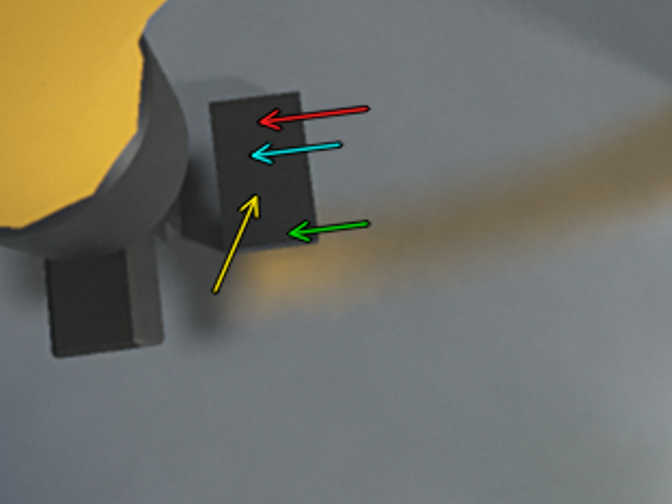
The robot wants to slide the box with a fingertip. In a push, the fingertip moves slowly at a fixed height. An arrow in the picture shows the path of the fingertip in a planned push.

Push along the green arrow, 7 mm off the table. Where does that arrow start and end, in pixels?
From [366, 223] to [290, 233]

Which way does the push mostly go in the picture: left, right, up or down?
left

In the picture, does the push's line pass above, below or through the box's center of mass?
Below it

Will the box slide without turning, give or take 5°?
No
